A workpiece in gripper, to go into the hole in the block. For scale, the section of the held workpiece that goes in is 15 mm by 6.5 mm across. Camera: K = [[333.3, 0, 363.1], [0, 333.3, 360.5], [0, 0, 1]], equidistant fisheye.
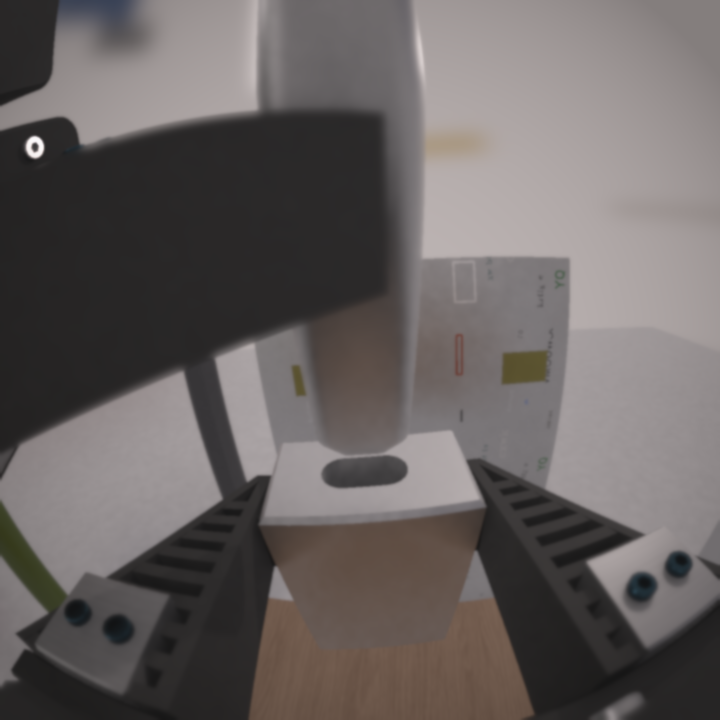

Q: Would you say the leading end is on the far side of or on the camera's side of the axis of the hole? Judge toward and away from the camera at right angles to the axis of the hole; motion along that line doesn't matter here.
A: Camera's side

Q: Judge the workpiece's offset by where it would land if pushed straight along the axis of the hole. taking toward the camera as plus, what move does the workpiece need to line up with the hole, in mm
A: -6.7 mm

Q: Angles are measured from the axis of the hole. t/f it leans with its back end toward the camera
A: true

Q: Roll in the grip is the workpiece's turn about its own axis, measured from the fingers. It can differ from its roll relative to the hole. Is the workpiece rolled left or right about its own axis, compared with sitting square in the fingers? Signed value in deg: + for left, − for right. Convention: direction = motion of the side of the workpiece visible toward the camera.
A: -2

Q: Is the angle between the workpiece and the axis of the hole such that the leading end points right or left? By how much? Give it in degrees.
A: 0°

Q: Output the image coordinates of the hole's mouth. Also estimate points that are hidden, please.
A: (364, 471)

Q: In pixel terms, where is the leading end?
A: (363, 445)

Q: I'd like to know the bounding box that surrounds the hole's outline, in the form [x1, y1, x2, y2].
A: [321, 455, 408, 488]

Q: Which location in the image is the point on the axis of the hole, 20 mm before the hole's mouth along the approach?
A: (357, 385)

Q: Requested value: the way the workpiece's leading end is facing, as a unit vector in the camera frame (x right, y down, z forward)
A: [0.04, 0.76, 0.65]

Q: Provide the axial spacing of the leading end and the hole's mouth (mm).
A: 11.9 mm

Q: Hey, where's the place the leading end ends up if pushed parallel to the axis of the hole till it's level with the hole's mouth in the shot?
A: (367, 493)

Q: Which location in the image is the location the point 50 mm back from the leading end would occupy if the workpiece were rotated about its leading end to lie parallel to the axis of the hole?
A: (339, 121)
